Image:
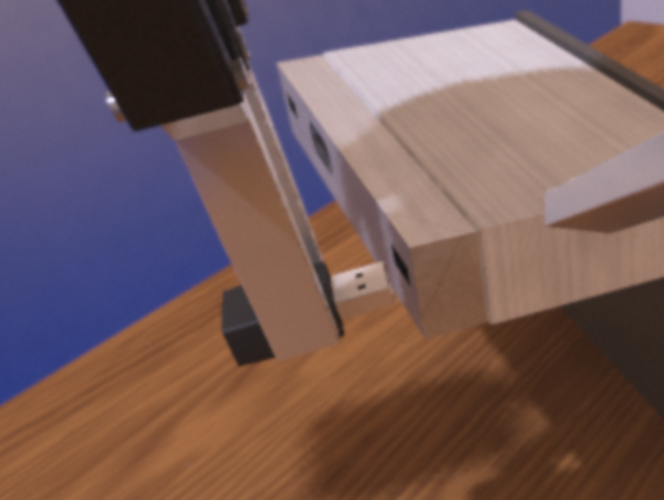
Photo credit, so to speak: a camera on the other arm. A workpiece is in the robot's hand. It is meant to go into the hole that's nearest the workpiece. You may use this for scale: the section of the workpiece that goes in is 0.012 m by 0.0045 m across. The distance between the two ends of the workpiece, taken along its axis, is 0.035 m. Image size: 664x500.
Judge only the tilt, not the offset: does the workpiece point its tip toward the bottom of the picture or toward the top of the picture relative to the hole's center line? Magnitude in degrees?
Up, 2 degrees
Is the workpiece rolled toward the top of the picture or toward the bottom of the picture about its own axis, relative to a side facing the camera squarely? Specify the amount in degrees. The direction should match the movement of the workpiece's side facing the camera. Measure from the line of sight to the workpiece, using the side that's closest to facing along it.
Down, 29 degrees
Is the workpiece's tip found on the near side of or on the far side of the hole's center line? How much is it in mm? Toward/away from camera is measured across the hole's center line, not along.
Hard to tell from this view: probably between 5 mm to the near side and 5 mm to the far side. A closer look or another angle would help.
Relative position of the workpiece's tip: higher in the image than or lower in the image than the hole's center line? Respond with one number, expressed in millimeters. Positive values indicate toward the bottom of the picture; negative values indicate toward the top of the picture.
3
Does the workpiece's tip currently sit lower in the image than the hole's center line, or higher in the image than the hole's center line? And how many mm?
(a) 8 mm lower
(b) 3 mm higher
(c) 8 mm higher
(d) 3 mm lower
d
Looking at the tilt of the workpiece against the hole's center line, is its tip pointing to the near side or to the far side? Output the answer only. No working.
Near side
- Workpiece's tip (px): (389, 282)
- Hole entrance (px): (401, 265)
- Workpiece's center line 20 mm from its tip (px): (298, 308)
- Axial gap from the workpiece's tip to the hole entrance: 4 mm
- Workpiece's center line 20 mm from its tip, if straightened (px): (296, 305)
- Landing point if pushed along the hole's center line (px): (407, 277)
